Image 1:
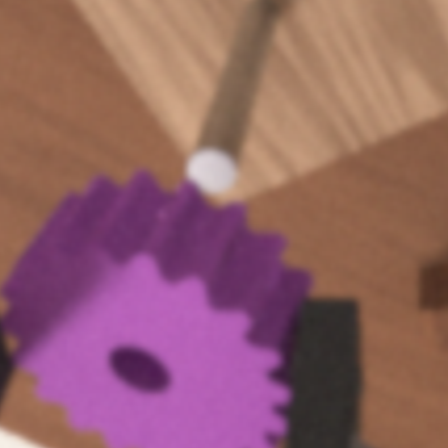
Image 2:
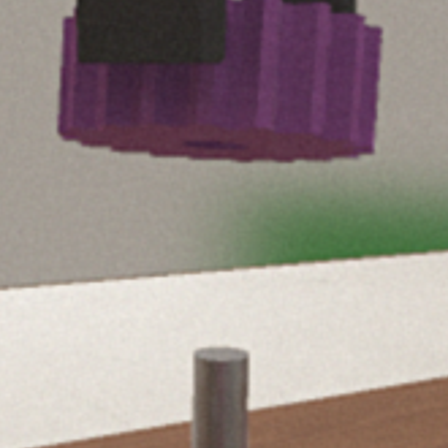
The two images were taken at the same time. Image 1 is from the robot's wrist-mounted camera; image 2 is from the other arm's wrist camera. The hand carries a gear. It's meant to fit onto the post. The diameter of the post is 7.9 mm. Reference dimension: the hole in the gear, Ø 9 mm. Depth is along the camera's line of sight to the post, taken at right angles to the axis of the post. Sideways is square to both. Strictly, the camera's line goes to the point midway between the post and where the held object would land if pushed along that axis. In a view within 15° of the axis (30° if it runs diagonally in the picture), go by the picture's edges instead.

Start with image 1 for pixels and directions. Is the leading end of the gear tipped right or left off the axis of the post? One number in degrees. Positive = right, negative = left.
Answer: 9.5
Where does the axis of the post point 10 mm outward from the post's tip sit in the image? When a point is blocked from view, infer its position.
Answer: (200, 208)
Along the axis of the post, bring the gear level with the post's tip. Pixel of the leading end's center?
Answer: (213, 179)
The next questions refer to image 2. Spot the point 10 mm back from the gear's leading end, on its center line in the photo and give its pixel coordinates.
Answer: (219, 69)
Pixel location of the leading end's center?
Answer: (214, 145)
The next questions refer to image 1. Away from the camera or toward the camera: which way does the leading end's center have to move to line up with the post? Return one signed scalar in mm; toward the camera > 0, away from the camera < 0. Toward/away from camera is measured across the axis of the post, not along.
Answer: 1.4
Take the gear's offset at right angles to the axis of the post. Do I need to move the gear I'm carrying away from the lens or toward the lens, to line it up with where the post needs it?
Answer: I need to move it toward the lens.
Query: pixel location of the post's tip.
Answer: (211, 171)
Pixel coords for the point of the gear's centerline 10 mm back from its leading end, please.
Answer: (153, 343)
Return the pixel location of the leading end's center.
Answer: (180, 293)
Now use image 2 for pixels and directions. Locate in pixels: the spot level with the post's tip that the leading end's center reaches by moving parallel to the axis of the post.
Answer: (210, 352)
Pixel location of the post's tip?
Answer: (221, 353)
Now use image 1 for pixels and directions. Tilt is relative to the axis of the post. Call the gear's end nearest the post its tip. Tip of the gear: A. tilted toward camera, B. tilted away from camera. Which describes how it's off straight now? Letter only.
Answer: A
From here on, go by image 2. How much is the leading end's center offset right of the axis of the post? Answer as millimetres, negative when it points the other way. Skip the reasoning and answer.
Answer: -1.5
